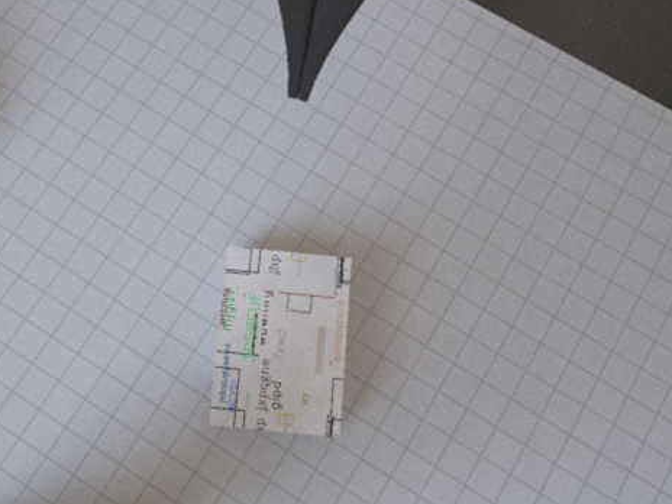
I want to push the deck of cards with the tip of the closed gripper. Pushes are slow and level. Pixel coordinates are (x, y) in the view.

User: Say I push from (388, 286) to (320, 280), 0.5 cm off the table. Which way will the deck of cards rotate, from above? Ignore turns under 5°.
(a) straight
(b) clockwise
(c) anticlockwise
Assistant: c
